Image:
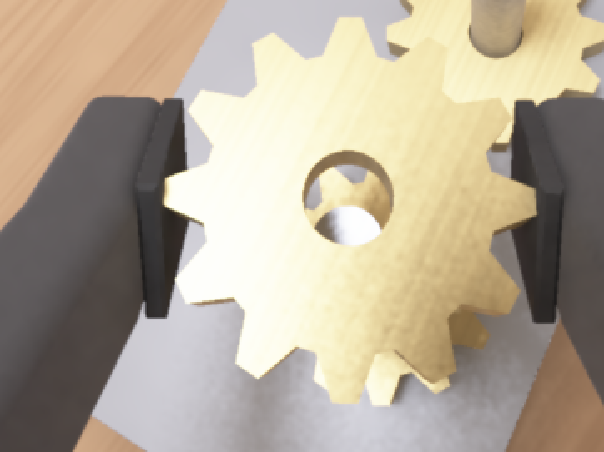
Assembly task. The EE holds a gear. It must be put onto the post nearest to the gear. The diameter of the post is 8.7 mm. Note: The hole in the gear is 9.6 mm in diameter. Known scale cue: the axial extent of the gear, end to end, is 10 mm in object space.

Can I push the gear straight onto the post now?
No. Swing the gear's rear end 6 deg left, pivoting on its leading end. Move the gear 1 mm left and 3 mm down in the image. Then push it straight on.
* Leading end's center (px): x=348, y=208
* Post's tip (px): x=346, y=244
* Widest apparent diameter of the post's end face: 78 px
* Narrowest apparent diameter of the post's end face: 73 px
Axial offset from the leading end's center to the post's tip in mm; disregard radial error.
Hard to tell from nearly end-on: about 5 to 19 mm. A side view would help.
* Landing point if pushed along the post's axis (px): x=354, y=216
